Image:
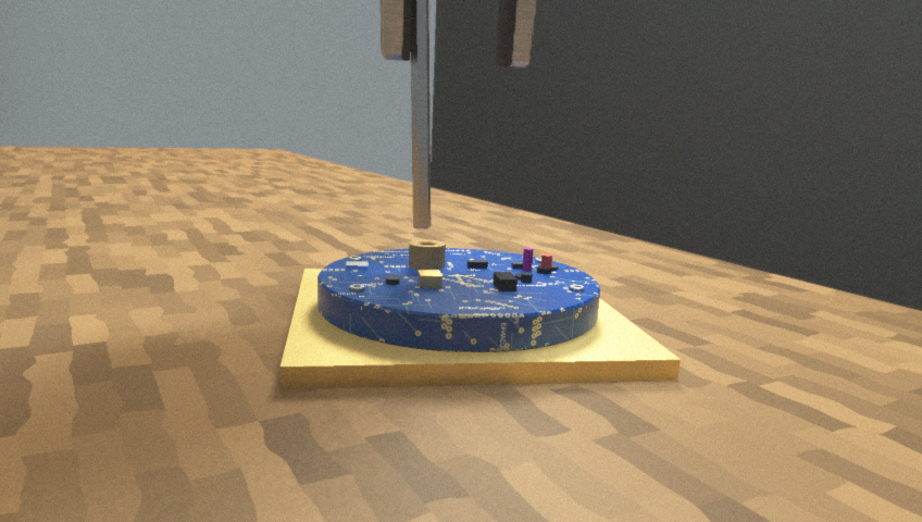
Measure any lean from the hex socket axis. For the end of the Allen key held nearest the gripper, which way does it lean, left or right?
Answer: left
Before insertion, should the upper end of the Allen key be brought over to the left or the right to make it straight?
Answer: right
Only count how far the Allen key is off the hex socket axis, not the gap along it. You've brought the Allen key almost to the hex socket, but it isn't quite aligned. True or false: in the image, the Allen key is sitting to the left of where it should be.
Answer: True
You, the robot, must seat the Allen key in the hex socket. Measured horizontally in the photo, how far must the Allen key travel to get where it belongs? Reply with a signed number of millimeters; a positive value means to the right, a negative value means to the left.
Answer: +2.2 mm
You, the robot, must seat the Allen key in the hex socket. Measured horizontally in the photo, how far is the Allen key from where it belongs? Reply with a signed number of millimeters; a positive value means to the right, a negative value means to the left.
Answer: -2.2 mm
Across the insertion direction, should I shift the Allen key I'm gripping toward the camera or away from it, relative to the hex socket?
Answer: I should shift it away from the camera.
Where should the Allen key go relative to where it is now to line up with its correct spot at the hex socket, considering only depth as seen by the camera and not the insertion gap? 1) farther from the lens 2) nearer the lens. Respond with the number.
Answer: 1
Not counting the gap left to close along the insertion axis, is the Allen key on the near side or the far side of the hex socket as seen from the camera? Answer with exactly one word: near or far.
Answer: near
